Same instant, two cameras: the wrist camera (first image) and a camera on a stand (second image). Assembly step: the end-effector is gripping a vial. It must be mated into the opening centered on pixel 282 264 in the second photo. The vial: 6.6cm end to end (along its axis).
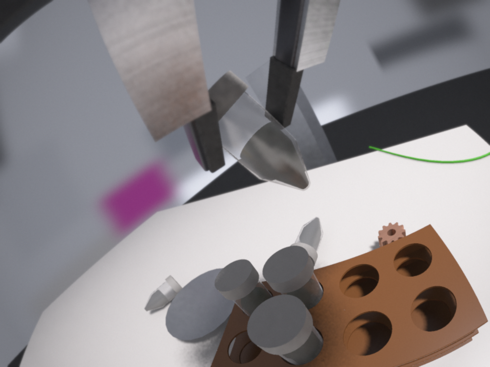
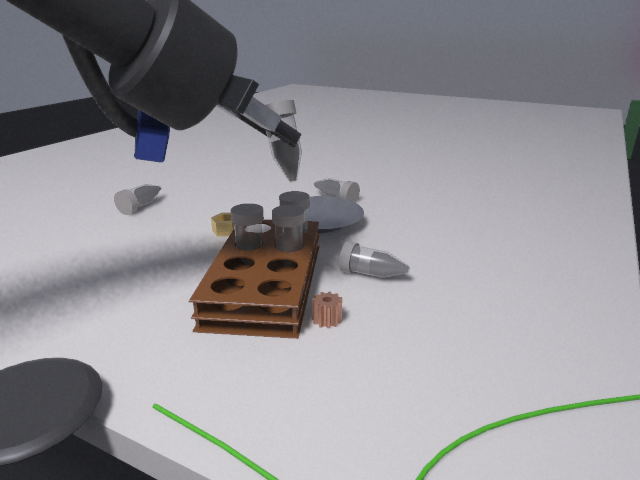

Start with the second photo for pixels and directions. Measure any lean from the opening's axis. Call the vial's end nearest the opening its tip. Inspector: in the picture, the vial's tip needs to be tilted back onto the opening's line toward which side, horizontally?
Left
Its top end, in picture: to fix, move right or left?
right
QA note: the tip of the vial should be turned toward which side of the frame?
Left
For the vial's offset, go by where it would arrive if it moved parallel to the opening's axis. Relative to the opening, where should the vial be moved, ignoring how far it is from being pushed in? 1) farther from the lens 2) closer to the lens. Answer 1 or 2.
2
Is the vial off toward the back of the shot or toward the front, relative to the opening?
Toward the back
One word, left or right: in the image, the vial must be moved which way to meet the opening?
left
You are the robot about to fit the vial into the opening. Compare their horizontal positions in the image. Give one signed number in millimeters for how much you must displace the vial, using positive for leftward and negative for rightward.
+12 mm
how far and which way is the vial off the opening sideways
12 mm right
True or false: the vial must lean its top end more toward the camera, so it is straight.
True
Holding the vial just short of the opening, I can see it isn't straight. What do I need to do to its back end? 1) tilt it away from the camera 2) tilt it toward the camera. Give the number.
2
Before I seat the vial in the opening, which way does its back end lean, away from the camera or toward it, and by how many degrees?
Away from the camera, by 17.1 degrees.
